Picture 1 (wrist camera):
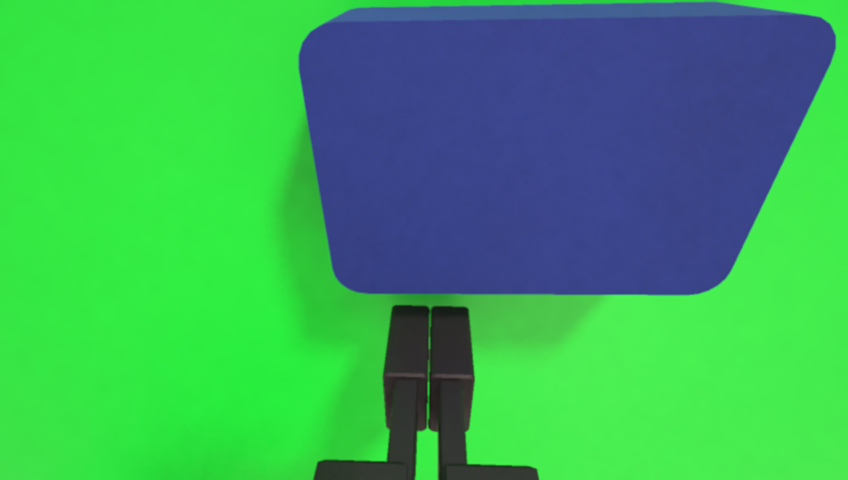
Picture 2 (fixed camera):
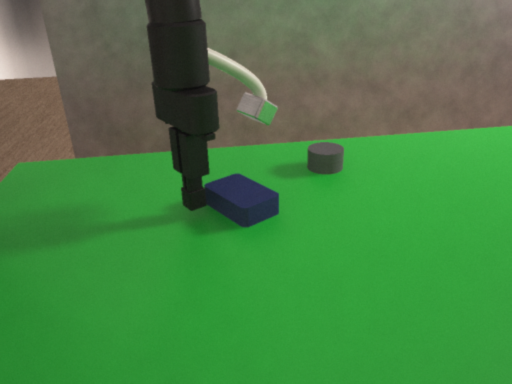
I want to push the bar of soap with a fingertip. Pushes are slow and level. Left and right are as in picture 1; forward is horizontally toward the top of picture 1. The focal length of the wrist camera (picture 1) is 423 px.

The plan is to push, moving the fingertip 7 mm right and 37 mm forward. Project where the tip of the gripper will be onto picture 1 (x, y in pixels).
(465, 208)

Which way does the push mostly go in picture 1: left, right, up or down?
up

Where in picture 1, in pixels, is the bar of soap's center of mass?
(530, 157)

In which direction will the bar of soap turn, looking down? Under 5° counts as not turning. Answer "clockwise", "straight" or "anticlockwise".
clockwise
